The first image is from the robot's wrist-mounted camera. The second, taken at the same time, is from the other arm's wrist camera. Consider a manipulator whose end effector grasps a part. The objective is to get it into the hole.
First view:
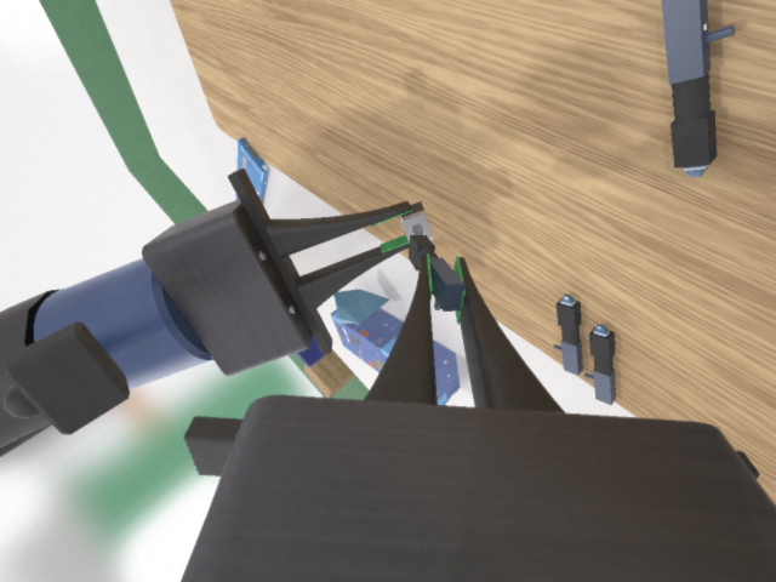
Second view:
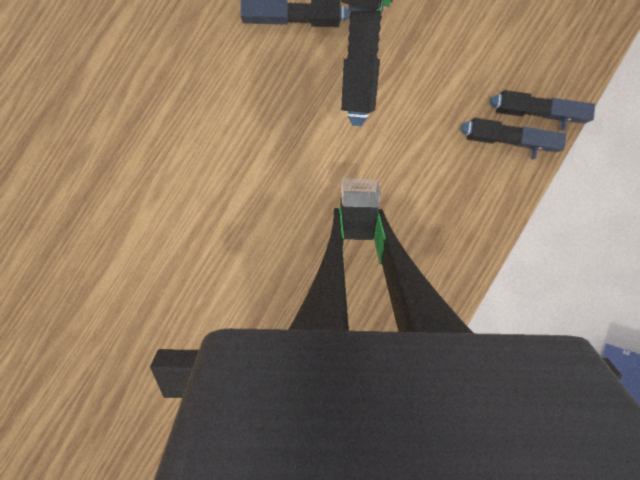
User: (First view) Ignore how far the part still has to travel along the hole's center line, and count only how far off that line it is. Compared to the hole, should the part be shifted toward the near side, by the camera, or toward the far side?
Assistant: Toward the far side, 4.1 mm.

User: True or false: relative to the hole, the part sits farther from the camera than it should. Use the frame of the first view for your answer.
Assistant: False

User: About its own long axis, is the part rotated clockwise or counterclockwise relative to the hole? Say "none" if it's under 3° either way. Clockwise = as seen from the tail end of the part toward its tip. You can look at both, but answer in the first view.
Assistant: clockwise

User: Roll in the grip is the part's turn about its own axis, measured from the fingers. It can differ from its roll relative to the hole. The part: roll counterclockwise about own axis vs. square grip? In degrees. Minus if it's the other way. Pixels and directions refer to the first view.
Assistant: 0

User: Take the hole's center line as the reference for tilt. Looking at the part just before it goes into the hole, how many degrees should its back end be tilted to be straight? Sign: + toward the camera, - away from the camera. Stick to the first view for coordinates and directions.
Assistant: -2°

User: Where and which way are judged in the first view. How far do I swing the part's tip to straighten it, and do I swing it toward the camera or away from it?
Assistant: 2°, toward the camera

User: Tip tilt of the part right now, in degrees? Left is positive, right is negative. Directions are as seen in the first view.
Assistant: +9°

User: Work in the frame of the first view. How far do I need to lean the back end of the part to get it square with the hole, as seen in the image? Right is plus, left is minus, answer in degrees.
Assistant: -9°

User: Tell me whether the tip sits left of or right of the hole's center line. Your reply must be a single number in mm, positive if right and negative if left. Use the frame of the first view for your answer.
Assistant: -2.8

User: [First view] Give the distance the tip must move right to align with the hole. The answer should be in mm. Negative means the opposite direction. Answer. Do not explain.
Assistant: 2.8
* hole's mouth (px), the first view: (417, 231)
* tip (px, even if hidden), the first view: (414, 243)
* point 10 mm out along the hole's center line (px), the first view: (419, 237)
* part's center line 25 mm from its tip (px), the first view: (427, 261)
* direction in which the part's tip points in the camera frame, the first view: [-0.15, -0.40, 0.90]
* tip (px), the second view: (357, 125)
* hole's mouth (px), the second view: (361, 186)
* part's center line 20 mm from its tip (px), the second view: (361, 63)
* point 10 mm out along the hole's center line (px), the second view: (363, 164)
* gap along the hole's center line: 26.3 mm
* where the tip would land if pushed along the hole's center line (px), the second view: (350, 188)
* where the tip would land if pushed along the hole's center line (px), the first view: (410, 224)
